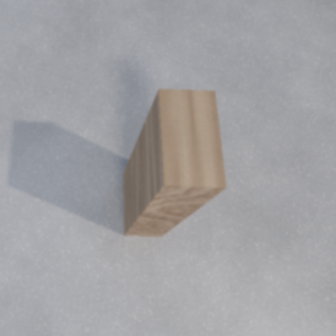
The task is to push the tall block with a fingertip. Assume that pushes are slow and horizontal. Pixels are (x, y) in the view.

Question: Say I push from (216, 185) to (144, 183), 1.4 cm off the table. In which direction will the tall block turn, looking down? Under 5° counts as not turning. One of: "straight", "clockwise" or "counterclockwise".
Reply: counterclockwise
